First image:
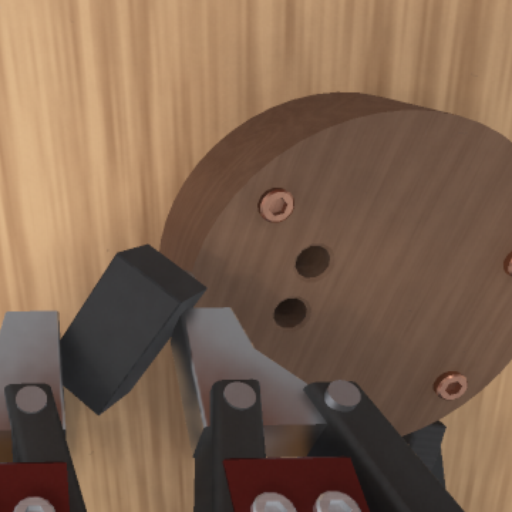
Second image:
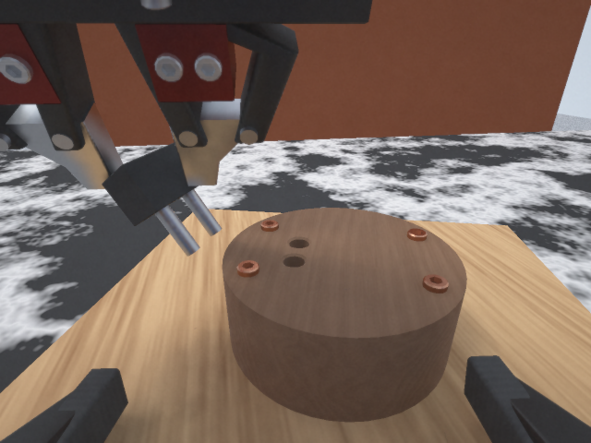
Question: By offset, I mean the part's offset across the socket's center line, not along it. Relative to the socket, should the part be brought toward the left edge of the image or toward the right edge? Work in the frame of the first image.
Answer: It should be brought toward the right edge.
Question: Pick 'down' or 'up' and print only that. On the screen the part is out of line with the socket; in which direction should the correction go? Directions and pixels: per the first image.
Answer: up
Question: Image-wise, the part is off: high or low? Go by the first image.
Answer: Low
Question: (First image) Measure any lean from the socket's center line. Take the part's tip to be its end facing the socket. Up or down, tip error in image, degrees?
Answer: Down 10°
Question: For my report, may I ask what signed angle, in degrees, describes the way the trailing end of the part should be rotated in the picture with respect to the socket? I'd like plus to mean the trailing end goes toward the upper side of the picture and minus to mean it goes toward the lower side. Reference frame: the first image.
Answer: -10°
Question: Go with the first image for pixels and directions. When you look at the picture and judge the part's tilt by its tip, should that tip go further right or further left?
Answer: The tip should go further left.
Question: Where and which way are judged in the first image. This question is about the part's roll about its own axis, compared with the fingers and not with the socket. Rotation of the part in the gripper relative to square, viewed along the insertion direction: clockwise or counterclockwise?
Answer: Clockwise
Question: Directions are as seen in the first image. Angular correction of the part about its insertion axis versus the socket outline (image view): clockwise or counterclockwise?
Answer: counterclockwise
